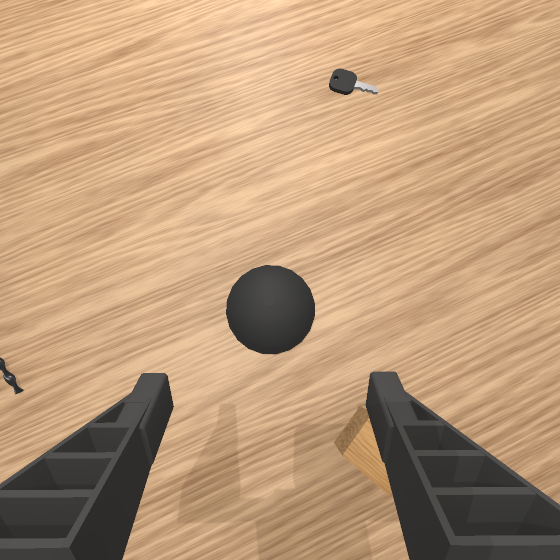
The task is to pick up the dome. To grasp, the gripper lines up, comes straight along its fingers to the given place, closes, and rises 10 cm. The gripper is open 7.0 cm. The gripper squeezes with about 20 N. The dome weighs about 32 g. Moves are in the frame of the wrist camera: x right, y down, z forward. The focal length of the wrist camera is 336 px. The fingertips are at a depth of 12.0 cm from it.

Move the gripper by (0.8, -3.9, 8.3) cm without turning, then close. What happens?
It slips out of the fingers as they lift.
